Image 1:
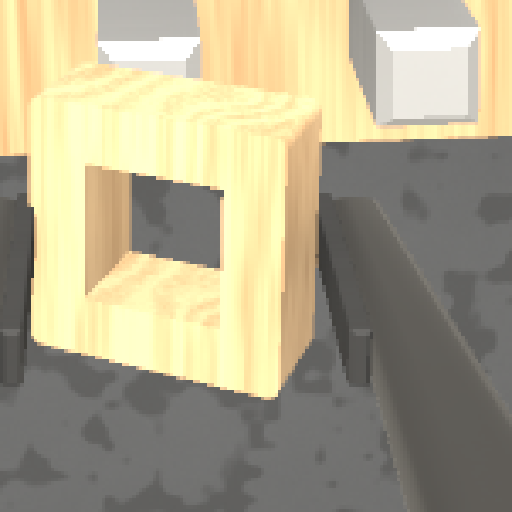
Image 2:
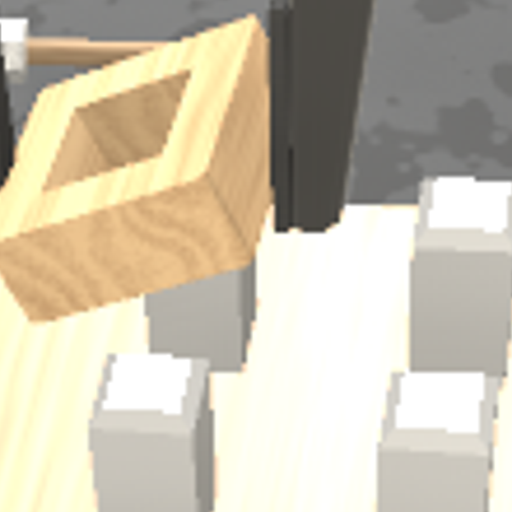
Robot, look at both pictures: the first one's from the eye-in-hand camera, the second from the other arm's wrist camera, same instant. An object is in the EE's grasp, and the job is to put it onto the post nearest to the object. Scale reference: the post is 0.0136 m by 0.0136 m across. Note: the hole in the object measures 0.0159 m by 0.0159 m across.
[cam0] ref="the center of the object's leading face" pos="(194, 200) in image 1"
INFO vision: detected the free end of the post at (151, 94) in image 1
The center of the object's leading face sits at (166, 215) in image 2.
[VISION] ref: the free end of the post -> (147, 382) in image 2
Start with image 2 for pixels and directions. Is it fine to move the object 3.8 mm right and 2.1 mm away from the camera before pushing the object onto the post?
Not yet. That move goes the wrong way. Swing the object's tail end 23 deg right and 9 deg towards the camera, pivoting on its leading end. Roll it 2 deg counterclockwise, as seen from its tail end. Shift the object 3.8 mm left and 2.1 mm away from the camera. Then push it straight on.
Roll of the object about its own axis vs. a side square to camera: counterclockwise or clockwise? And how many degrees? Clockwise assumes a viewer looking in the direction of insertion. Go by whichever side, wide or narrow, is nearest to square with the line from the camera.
30 deg clockwise
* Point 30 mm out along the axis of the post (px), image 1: (157, 198)
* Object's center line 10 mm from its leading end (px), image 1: (160, 236)
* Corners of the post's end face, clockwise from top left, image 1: (113, 61), (186, 58), (188, 127), (116, 129)
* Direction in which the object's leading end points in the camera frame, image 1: [0.41, -0.20, 0.89]
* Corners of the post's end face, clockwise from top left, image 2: (118, 354), (191, 358), (178, 411), (104, 406)
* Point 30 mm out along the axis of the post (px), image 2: (131, 196)
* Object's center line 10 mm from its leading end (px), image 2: (127, 148)
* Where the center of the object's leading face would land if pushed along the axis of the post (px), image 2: (178, 391)
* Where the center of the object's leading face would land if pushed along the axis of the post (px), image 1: (183, 101)
